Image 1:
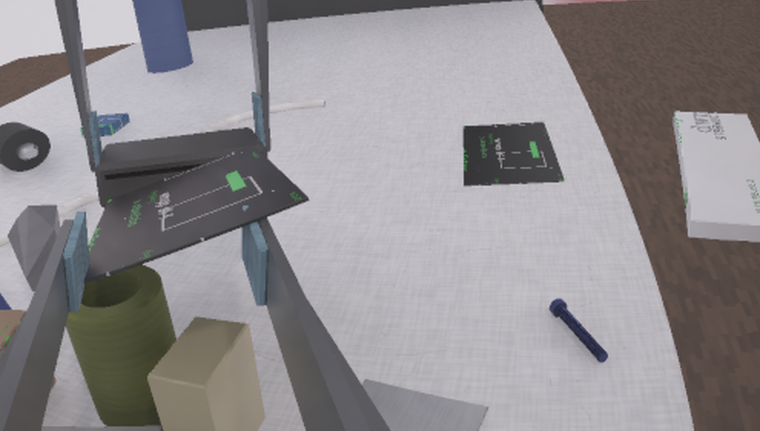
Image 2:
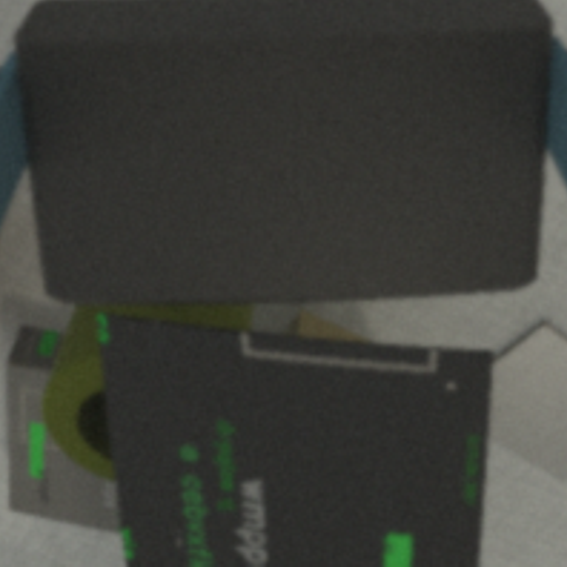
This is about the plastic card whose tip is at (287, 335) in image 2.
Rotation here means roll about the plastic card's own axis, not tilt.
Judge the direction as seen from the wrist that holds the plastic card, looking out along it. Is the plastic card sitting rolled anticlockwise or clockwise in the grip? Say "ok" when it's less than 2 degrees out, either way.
anticlockwise
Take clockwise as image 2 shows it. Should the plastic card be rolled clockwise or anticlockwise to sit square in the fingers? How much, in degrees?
anticlockwise, 19.3 degrees
